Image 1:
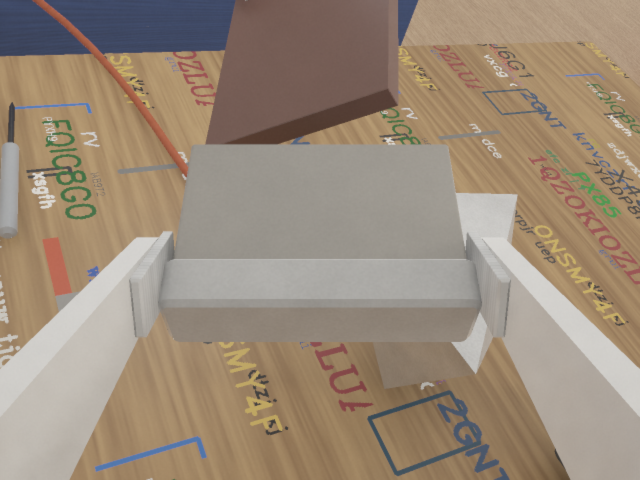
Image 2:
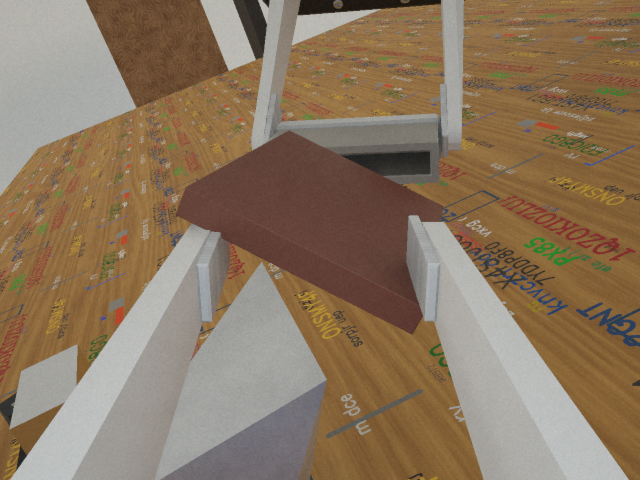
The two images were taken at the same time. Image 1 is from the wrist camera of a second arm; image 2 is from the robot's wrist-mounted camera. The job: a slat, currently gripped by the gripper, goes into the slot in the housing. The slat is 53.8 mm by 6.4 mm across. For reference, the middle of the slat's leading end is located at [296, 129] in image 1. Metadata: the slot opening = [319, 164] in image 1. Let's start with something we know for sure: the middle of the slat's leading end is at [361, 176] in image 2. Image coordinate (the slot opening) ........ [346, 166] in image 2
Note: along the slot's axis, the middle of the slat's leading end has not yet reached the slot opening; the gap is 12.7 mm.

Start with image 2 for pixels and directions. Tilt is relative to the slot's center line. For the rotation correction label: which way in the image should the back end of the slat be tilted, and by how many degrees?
Right, 5°

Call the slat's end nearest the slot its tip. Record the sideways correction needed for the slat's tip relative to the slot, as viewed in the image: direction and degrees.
Left, 5°

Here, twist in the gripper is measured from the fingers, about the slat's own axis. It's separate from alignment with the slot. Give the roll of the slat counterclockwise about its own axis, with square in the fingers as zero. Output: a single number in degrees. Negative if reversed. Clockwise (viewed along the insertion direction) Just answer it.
-24

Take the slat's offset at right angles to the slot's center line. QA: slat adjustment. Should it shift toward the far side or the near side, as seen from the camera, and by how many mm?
Far side, 2 mm

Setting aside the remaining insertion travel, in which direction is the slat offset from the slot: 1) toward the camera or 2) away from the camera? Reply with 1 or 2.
1

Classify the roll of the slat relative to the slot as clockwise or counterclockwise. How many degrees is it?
Clockwise, 28°

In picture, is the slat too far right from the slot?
Yes
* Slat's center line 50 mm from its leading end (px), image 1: [309, 4]
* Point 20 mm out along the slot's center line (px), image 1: [319, 108]
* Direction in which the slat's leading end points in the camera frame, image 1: [-0.06, 0.83, -0.55]
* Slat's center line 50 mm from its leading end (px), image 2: [329, 219]
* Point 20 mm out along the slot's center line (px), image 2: [339, 182]
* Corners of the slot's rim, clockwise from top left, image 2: [265, 158], [429, 151], [430, 174], [267, 180]
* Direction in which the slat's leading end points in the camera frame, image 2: [0.22, -0.30, 0.93]
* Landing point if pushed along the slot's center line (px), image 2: [364, 166]
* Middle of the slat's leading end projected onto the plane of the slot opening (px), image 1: [294, 165]
